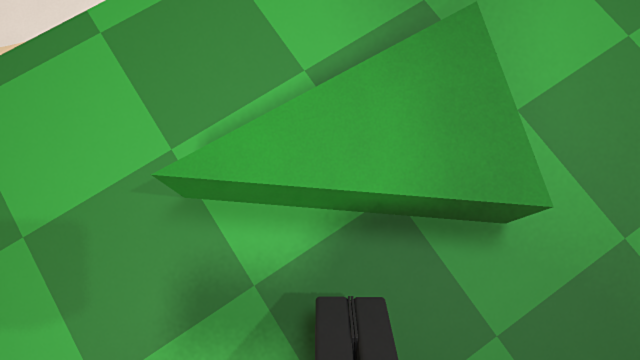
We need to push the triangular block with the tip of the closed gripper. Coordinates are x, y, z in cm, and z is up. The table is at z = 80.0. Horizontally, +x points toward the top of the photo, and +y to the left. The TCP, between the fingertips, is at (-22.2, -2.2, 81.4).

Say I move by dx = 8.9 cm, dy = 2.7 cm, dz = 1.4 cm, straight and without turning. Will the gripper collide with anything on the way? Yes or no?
Yes
